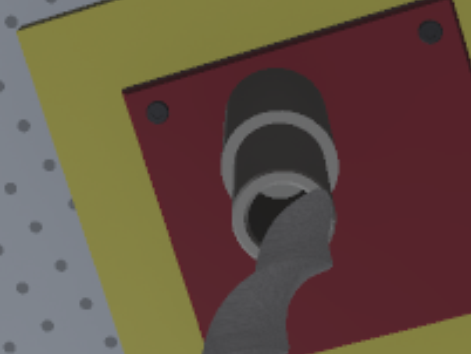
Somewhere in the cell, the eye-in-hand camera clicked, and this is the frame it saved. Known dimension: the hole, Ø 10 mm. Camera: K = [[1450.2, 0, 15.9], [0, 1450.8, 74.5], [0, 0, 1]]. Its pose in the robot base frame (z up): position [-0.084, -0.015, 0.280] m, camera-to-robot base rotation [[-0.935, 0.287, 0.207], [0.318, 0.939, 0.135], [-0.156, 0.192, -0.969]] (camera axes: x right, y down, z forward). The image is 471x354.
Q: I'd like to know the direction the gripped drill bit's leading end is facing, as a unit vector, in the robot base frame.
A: [-0.29, -0.05, -0.96]
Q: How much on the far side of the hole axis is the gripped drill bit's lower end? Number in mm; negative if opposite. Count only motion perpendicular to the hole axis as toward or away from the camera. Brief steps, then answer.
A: Leading end at (316,219), hole at (283,218)
Gap along the axis ≈ 3.0 mm
Pushed straight in, it lands at (315,213)
Its miss has a component of 2.9 px nearer to the camera
Scale that way ≈ 6.8 px/mm
Offset = 2.9 / 6.8 = 0.4 mm
Answer: -0.4
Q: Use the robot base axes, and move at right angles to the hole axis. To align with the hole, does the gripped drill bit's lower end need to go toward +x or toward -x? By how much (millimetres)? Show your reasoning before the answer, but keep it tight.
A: Move to the right ≈ -4.5 mm, along [-0.98, 0.18, 0.00]
Move further from the camera ≈ 0.4 mm, along [0.18, 0.98, 0.00]
x: -4.5 × -0.98 + 0.4 × 0.18 = 4.5 mm
Answer: 4.5 mm +x
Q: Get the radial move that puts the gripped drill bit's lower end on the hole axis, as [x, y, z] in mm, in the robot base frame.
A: [4.5, -0.4, 0.0]
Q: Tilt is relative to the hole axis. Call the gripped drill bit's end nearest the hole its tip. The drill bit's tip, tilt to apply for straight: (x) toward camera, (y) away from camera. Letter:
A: y
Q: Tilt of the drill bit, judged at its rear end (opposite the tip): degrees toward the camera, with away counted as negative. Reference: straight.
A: -6°
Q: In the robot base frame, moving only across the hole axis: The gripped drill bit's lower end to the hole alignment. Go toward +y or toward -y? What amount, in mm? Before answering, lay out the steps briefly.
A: Move to the right ≈ -4.5 mm, along [-0.98, 0.18, 0.00]
Move further from the camera ≈ 0.4 mm, along [0.18, 0.98, 0.00]
y: -4.5 × 0.18 + 0.4 × 0.98 = -0.4 mm
Answer: 0.4 mm -y
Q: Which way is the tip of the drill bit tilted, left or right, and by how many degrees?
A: Right, 16 degrees
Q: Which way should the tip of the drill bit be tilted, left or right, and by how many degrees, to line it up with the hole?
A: Left, 16 degrees
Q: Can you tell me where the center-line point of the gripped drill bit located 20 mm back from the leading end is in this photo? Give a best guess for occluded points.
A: (281,281)
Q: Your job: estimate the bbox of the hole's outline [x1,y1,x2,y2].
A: [248, 185, 319, 252]
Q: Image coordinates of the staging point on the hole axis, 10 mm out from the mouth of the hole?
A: (285,240)
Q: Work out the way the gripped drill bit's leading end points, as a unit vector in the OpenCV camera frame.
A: [0.40, -0.31, 0.86]
